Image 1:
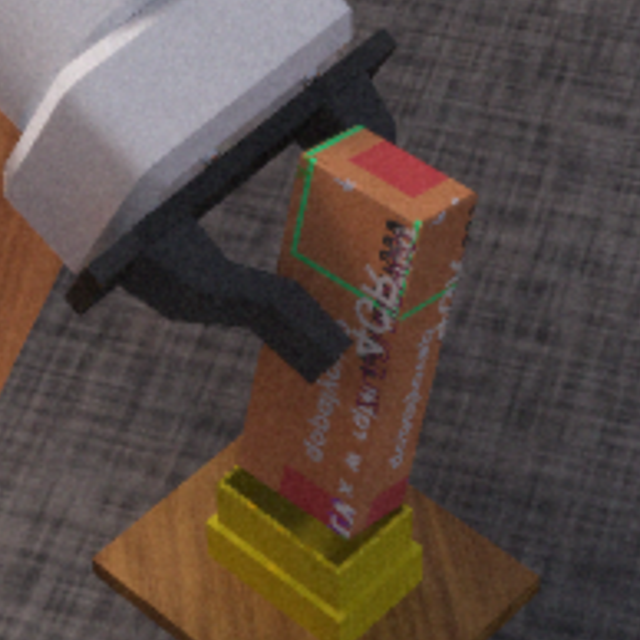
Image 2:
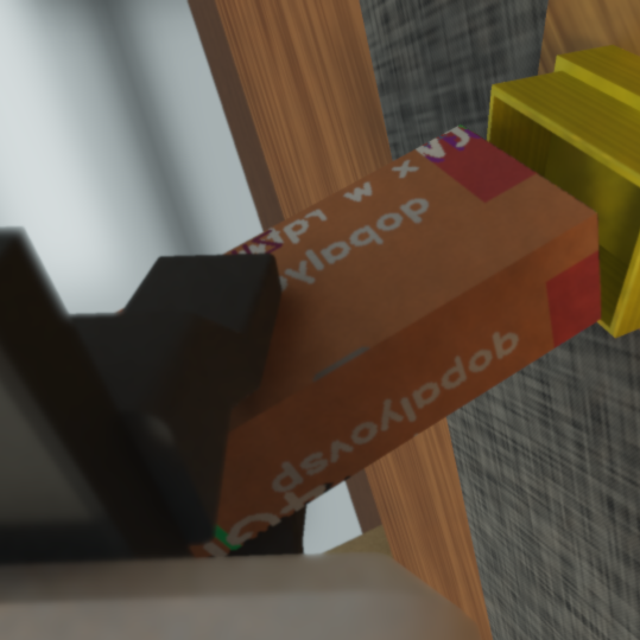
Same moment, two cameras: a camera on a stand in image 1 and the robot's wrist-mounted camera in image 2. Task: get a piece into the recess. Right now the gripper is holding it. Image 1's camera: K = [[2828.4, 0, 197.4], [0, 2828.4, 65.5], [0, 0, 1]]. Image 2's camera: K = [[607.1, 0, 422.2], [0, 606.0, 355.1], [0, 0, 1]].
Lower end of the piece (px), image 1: (318, 486)
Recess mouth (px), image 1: (313, 495)
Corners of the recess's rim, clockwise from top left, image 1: (223, 481), (289, 426), (404, 508), (337, 567)
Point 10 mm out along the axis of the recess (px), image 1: (313, 468)
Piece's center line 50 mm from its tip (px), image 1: (356, 317)
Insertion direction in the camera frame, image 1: [0.04, 0.73, 0.68]
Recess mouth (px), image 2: (549, 207)
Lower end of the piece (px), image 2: (532, 216)
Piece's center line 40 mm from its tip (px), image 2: (317, 341)
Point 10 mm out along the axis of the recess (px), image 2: (498, 223)
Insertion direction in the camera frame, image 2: [0.88, -0.33, 0.36]
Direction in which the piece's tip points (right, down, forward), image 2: [0.84, -0.51, 0.16]
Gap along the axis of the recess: 0.29 cm
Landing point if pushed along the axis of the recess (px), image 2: (546, 211)
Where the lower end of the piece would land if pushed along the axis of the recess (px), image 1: (318, 493)
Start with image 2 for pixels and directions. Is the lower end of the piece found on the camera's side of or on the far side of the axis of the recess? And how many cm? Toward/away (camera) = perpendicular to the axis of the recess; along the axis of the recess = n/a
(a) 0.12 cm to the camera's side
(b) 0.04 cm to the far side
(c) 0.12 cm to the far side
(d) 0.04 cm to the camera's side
c
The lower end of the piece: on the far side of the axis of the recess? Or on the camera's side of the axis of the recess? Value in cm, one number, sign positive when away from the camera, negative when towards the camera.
0.12
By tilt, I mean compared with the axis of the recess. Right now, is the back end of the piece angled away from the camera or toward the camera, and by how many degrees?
Away from the camera, 10 degrees
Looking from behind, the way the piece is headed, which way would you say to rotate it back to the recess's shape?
Clockwise.
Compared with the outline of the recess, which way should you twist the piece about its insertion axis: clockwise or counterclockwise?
Twist it clockwise.
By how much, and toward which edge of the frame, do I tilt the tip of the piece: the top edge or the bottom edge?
13° toward the bottom edge
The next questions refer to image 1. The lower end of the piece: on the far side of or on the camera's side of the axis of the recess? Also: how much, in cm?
Far side, 0.03 cm
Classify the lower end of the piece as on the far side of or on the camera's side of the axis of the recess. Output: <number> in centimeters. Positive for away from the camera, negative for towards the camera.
0.03
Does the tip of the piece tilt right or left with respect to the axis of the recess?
Left
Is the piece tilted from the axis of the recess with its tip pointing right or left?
Left
